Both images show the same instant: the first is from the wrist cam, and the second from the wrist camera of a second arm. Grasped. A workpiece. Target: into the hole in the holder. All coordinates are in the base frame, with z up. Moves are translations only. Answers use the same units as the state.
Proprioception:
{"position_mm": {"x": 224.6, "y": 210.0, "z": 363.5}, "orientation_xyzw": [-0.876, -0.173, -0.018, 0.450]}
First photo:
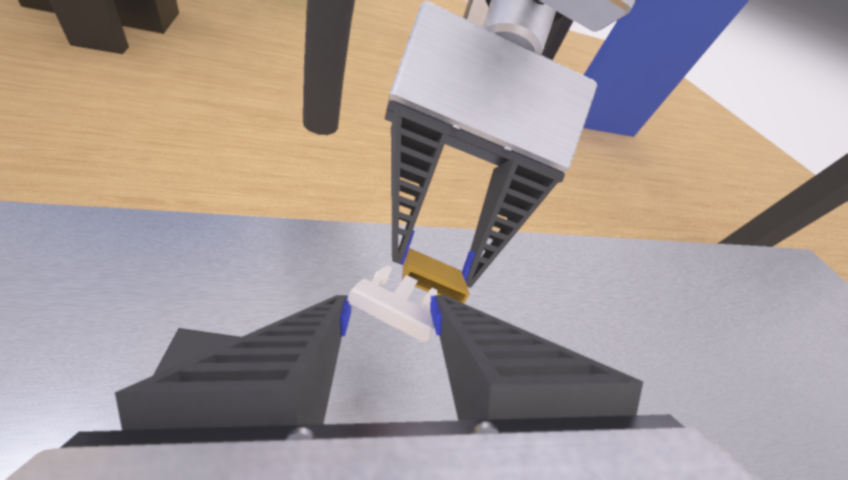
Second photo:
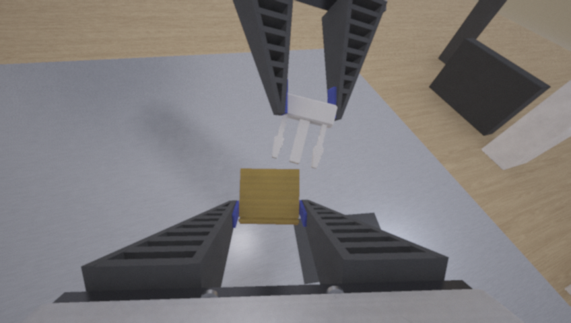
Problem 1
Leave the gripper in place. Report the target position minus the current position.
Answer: {"x": 0.0, "y": 0.0, "z": 0.0}
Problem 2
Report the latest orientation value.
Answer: [-0.876, -0.173, -0.018, 0.450]
